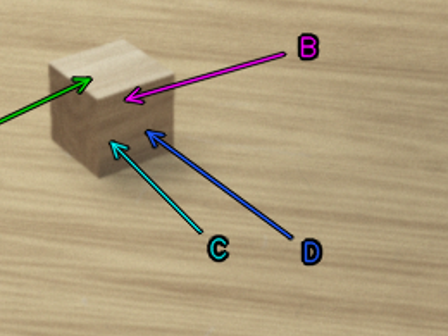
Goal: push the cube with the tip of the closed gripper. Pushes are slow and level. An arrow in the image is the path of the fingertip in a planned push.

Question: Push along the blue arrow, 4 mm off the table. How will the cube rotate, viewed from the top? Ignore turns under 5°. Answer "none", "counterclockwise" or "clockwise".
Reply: counterclockwise

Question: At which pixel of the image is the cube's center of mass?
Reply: (111, 107)

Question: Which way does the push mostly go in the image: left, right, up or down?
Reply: left
